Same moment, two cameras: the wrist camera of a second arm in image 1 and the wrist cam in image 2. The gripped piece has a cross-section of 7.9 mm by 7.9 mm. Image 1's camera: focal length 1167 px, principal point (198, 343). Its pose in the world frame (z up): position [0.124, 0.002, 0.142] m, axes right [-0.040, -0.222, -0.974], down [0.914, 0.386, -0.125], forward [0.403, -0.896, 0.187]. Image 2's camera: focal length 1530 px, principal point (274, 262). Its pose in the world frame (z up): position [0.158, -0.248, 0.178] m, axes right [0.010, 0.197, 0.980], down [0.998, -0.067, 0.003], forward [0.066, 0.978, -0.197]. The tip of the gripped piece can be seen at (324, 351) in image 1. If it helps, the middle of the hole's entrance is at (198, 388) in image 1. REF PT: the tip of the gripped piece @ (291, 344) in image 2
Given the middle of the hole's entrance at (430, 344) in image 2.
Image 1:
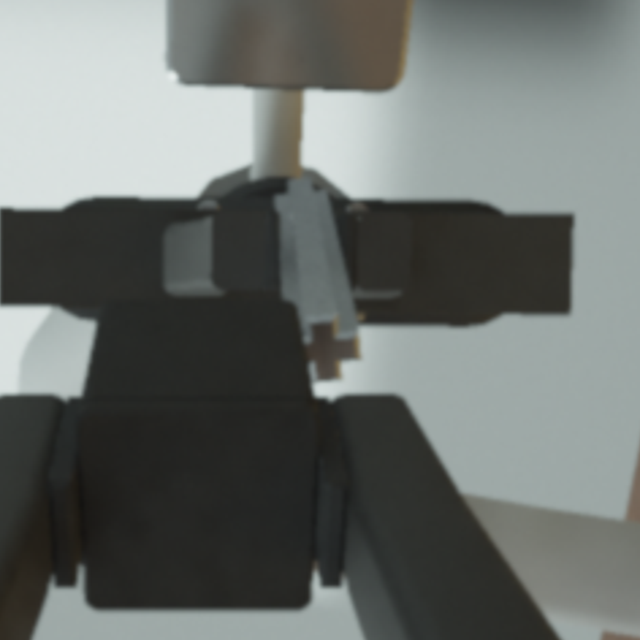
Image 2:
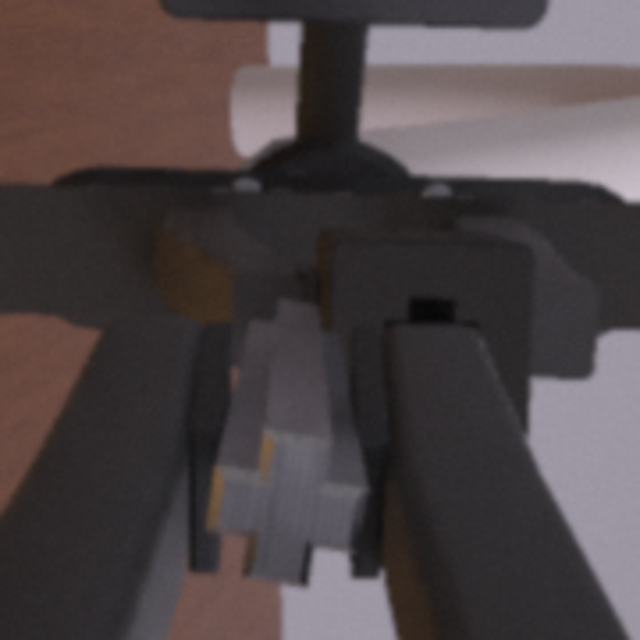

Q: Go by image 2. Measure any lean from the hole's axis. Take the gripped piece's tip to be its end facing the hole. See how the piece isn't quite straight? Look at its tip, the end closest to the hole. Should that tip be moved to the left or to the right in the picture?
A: Left
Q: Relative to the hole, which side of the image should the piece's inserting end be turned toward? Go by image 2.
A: Left
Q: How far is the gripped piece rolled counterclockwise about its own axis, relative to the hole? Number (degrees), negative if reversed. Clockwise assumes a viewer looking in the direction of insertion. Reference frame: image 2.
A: -7
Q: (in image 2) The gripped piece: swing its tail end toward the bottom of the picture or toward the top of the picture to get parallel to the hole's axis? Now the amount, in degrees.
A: up, 1°
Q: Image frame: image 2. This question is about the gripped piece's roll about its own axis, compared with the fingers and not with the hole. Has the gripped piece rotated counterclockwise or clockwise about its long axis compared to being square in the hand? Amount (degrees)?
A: clockwise, 7°
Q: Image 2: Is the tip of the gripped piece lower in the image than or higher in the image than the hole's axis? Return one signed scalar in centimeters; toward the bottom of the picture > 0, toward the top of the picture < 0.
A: -0.10
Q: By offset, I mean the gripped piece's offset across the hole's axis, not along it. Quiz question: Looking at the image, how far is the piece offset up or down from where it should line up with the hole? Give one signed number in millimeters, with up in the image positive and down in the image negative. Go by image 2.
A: +1.0 mm
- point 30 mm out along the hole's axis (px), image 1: (198, 283)
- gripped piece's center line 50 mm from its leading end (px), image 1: (304, 220)
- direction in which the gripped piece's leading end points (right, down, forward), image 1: [-0.04, 0.38, -0.92]
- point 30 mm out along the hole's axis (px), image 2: (481, 391)
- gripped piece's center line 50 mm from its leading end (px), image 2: (287, 469)
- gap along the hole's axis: 0.79 cm
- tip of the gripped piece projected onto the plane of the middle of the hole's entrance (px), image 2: (288, 334)
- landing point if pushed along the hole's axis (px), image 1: (332, 382)
